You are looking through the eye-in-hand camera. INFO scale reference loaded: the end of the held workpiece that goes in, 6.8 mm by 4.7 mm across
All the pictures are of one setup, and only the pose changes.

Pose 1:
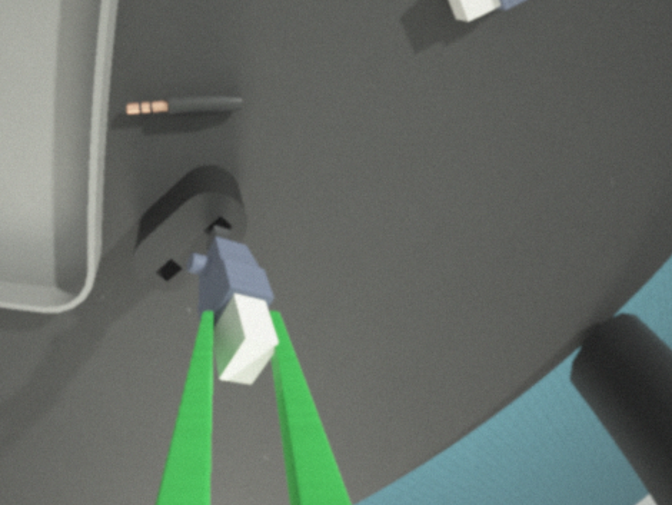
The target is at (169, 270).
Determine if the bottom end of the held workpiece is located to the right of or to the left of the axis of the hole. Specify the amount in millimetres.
right, 15.7 mm
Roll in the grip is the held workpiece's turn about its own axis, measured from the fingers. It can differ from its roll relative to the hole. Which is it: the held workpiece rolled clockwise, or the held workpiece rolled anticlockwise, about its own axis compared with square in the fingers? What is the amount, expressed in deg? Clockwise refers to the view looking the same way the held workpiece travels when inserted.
clockwise, 24.1°
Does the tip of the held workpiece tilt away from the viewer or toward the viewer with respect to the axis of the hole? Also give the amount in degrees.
toward, 5.2°
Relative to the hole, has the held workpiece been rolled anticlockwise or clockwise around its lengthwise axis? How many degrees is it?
anticlockwise, 23.4°

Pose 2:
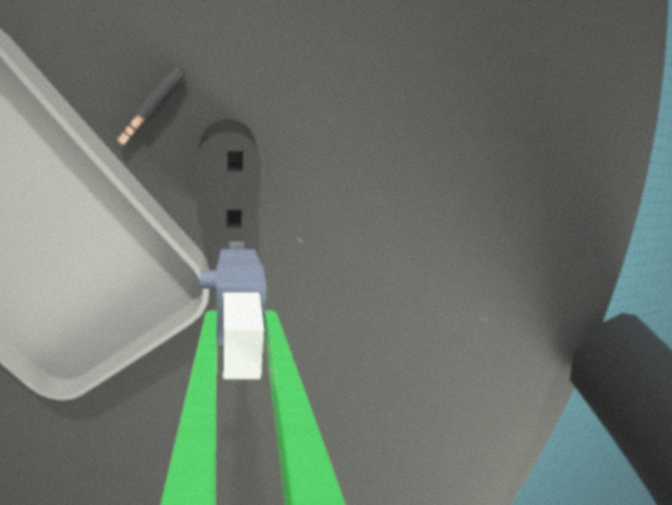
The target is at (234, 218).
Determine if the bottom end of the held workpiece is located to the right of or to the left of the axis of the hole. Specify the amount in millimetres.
0.0 mm
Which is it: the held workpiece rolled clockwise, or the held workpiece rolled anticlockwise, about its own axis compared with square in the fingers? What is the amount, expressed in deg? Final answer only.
0.0°
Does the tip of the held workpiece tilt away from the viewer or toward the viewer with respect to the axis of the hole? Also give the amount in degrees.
0.0°
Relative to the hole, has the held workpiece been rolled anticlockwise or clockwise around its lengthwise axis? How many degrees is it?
0.0°

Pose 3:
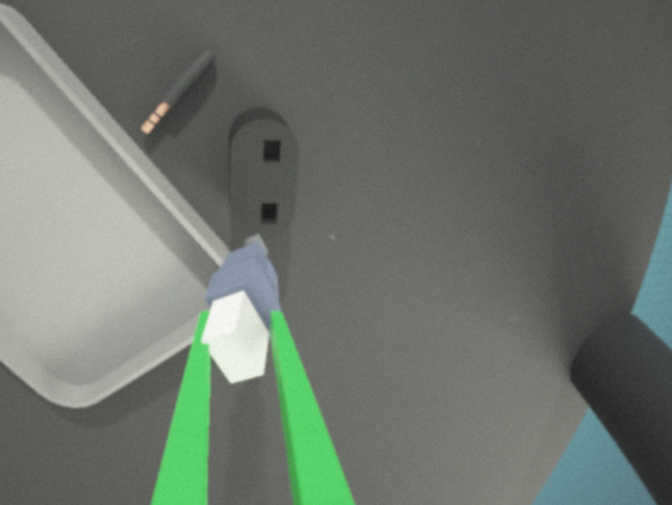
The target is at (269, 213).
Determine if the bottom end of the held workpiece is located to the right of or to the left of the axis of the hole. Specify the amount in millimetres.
left, 6.0 mm
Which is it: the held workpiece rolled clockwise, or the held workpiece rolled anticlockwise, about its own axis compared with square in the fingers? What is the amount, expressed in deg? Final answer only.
anticlockwise, 29.1°
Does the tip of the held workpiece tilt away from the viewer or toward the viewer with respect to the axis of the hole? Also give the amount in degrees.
toward, 1.8°
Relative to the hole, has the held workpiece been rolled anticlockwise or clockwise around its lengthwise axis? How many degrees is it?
anticlockwise, 28.7°

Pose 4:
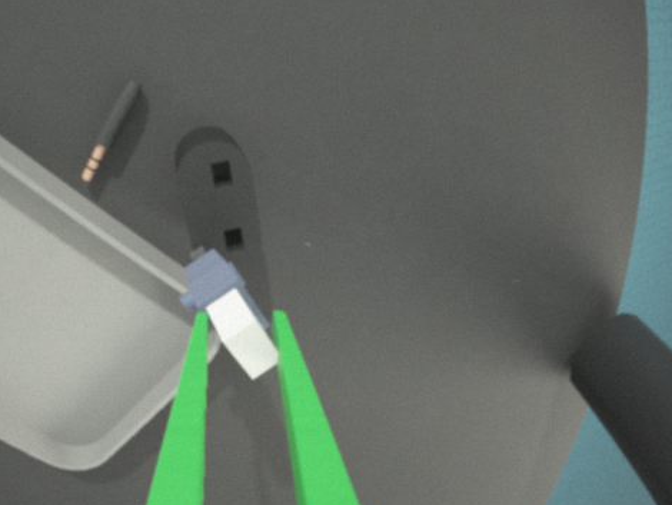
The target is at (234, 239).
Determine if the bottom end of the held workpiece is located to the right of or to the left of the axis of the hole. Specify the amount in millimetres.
left, 11.6 mm
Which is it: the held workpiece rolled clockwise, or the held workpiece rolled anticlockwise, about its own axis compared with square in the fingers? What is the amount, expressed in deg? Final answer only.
anticlockwise, 31.4°
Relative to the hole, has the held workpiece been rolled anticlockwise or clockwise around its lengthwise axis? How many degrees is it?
anticlockwise, 20.5°

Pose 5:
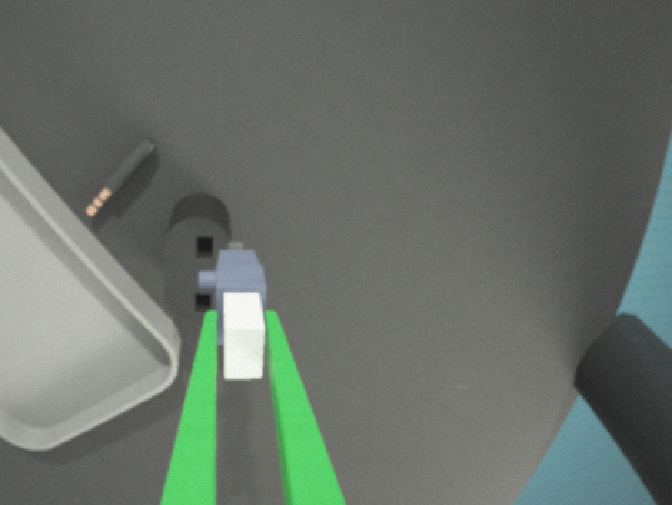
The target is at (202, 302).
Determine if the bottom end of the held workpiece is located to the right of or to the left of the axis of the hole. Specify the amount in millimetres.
right, 10.6 mm
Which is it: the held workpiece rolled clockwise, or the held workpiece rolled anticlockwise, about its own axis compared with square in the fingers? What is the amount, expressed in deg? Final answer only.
0.0°
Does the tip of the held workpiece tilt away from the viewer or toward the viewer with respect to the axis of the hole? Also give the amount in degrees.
away, 0.6°
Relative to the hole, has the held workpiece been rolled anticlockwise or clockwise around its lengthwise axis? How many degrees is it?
anticlockwise, 2.3°

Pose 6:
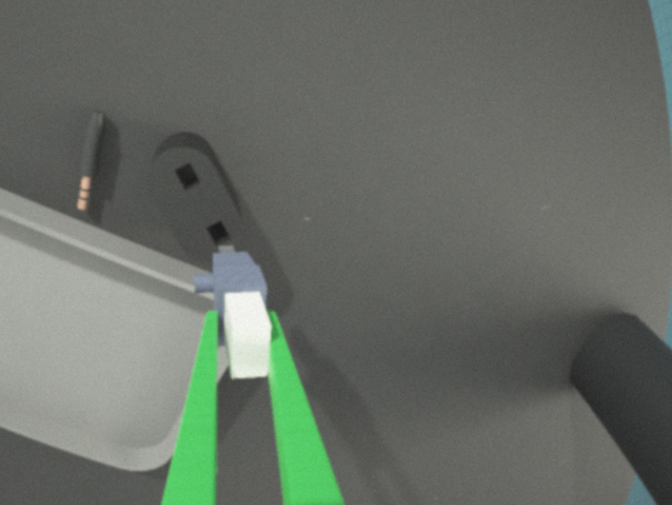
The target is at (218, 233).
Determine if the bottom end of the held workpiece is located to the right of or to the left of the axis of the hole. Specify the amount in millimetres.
right, 1.7 mm
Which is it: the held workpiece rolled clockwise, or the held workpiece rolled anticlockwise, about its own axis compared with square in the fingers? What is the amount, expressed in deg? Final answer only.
anticlockwise, 0.1°
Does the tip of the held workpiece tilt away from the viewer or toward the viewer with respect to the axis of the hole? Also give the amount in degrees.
away, 1.1°
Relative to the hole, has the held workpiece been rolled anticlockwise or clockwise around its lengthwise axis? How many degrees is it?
clockwise, 26.5°

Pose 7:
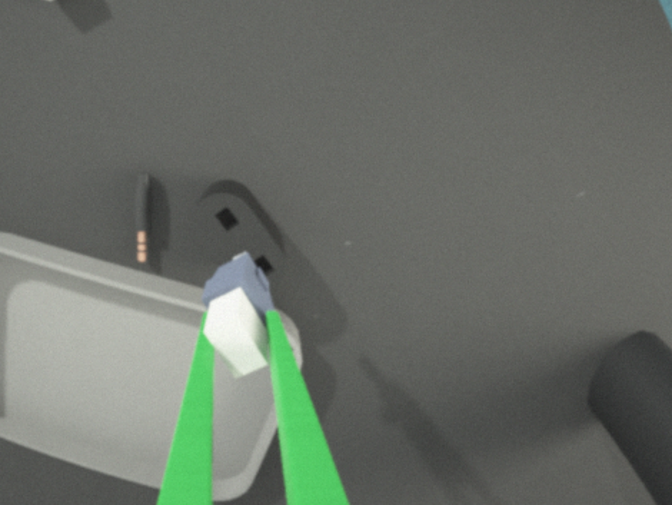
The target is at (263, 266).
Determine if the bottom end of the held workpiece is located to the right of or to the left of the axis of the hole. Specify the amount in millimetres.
left, 6.3 mm
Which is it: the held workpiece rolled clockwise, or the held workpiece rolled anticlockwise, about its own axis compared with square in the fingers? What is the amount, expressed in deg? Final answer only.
anticlockwise, 30.5°
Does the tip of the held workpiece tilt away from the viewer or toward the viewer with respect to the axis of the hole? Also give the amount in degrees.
0.0°
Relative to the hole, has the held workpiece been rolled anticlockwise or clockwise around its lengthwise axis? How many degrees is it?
clockwise, 6.5°

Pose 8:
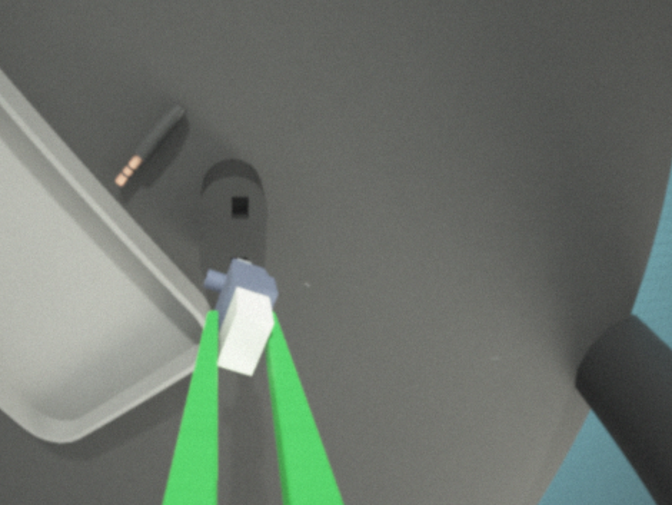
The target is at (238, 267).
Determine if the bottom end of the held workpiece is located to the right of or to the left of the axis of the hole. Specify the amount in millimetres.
right, 0.7 mm
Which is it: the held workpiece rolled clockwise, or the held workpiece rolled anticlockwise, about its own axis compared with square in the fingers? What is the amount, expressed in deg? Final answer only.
clockwise, 18.7°
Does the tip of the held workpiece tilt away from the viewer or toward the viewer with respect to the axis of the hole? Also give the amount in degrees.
away, 8.4°
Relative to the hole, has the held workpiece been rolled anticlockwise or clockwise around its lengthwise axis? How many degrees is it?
clockwise, 18.5°
